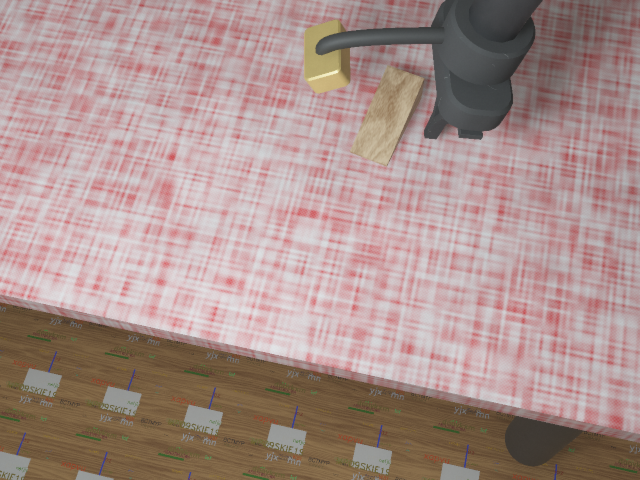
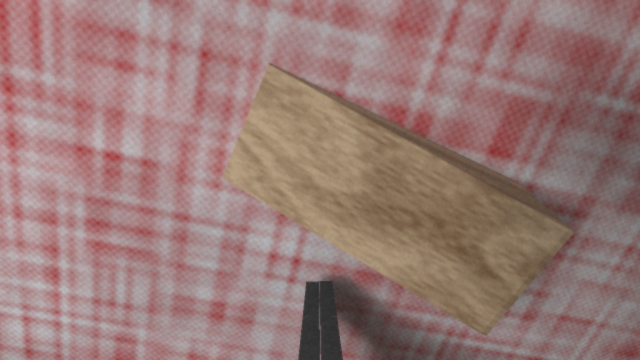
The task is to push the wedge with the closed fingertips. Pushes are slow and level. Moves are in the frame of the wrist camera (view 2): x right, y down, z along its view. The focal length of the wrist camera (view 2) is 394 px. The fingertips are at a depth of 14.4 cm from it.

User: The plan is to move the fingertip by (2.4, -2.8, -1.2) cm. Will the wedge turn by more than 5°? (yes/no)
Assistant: no
